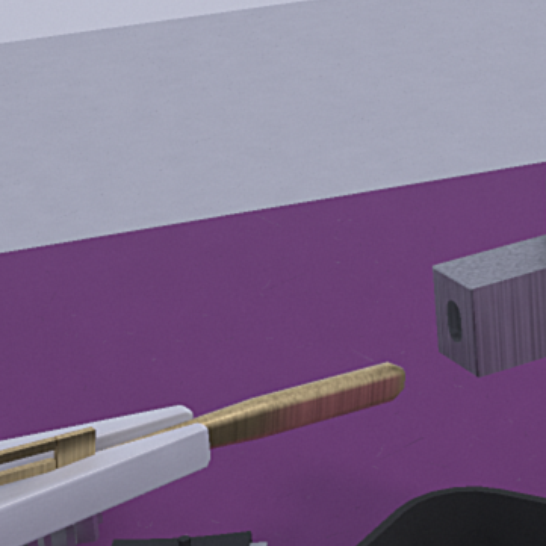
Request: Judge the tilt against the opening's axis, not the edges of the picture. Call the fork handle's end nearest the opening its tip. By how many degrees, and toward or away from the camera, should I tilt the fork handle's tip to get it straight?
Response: 11.9 degrees, toward the camera.

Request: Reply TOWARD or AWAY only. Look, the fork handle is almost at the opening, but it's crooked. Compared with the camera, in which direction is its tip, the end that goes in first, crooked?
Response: AWAY

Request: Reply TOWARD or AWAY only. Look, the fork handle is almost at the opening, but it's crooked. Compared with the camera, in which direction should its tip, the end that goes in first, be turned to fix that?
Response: TOWARD

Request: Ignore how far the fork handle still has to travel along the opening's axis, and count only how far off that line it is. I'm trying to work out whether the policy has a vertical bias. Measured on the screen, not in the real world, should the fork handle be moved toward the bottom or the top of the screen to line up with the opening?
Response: Top

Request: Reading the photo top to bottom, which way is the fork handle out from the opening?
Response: Toward the bottom

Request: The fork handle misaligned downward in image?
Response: Yes
